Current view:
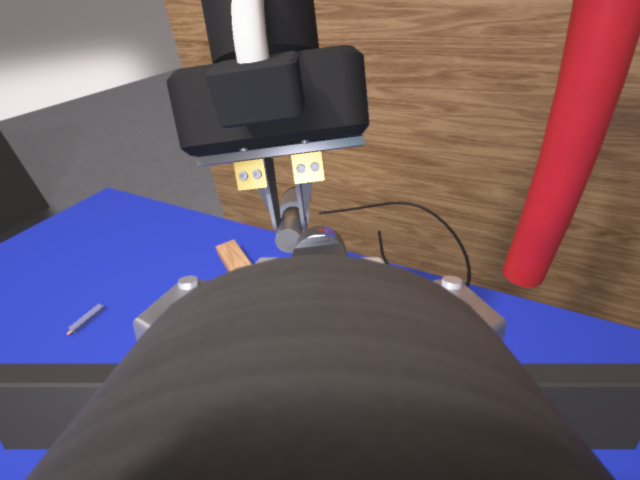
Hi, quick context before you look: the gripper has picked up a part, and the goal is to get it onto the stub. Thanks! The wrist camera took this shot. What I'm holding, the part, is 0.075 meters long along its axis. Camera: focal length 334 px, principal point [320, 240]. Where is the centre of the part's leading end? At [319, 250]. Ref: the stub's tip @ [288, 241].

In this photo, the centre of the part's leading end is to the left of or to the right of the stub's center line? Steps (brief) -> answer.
Leading end at [319, 250], stub at [288, 241]
Gap along the axis ≈ 29.6 mm
Pushed straight on, it lands at [320, 227]
Its miss has a component of 30.0 px right
Scale that way ≈ 1.73 px/mm
Offset = 30.0 / 1.73 = 17.3 mm
Answer: right
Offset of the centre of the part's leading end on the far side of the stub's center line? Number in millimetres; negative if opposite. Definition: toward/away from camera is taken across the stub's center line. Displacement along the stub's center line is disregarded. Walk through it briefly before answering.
Leading end at [319, 250], stub at [288, 241]
Gap along the axis ≈ 29.6 mm
Pushed straight on, it lands at [320, 227]
Its miss has a component of 17.4 px to the near side
Scale that way ≈ 1.57 px/mm
Offset = 17.4 / 1.57 = 11.1 mm
Answer: -11.1
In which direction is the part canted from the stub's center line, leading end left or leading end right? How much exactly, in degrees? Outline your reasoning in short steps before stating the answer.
Leading end at [319, 250]
10 mm back along its center line: [319, 255]
If it were straight, that would be at [319, 260]
The difference has a component of 0.5 px left
At about 2.14 px/mm, that's 0.5 / 2.14 = 0.2 mm
Its tail end leans asin(0.2 / 10) = 1° that way, so its leading end points right
Answer: right, 1°
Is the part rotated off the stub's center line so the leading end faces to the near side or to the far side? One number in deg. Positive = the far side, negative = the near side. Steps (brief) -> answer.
If it were straight, the part would be seen about 27° from end-on
It's seen about 13° from end-on
Its tail end leans 27 - 13 = 14° to the near side, so its leading end points to the far side
Answer: 14
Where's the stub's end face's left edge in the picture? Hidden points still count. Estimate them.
[275, 239]
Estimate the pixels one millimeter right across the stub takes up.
1.7
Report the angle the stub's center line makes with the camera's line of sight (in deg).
26°
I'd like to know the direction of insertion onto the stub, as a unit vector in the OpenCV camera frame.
[0.00, -0.42, 0.91]
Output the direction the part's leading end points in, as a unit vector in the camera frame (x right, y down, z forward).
[0.00, -0.20, 0.98]
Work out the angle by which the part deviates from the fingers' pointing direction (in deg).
8°
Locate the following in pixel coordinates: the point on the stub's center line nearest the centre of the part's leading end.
[283, 266]
